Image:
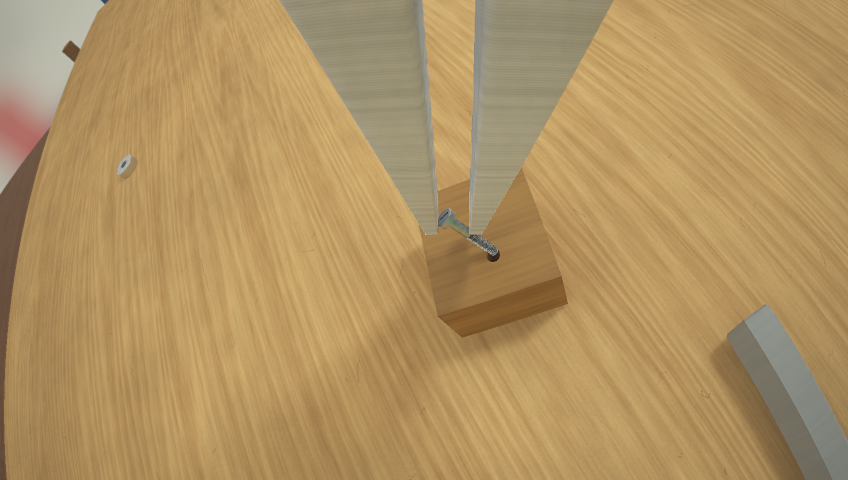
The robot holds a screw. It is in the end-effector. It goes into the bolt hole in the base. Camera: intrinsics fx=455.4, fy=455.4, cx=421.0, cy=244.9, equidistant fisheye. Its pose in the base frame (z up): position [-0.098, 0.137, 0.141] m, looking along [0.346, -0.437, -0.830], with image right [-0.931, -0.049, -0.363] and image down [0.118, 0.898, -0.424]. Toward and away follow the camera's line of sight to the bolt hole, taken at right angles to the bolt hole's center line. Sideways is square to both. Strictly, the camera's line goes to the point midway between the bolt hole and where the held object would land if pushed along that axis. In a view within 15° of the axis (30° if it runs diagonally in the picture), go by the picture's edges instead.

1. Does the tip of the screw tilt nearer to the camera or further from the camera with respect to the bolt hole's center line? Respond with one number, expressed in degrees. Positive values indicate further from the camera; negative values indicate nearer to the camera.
-28

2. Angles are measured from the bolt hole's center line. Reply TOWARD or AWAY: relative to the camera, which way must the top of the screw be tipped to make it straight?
TOWARD

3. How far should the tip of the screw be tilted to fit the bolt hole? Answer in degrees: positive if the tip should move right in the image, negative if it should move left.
-23°

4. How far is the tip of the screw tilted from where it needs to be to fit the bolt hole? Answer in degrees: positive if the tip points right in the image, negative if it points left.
+23°

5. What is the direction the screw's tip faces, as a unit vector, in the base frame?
[-0.53, 0.23, -0.82]

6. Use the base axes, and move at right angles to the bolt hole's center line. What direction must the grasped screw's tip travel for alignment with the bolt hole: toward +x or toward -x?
+x

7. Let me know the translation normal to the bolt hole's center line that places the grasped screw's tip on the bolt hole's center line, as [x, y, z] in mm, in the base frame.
[0.7, 0.8, 0.0]

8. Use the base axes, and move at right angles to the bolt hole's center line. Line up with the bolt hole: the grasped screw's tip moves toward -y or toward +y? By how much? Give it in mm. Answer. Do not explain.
1 mm +y

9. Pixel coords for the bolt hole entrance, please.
[493, 255]

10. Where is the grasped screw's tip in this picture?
[495, 251]

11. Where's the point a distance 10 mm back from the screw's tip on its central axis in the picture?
[469, 234]

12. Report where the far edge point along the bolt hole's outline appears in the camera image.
[490, 250]

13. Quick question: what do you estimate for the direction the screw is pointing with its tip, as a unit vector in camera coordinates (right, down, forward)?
[0.78, 0.48, 0.39]

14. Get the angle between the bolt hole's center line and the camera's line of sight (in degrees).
28

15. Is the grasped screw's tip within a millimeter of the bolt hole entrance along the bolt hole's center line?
yes

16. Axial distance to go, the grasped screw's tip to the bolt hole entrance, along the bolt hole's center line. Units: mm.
1 mm

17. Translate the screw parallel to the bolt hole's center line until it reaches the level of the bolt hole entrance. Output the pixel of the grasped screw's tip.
[495, 252]

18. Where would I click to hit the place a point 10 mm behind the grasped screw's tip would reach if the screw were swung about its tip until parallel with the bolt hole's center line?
[486, 236]
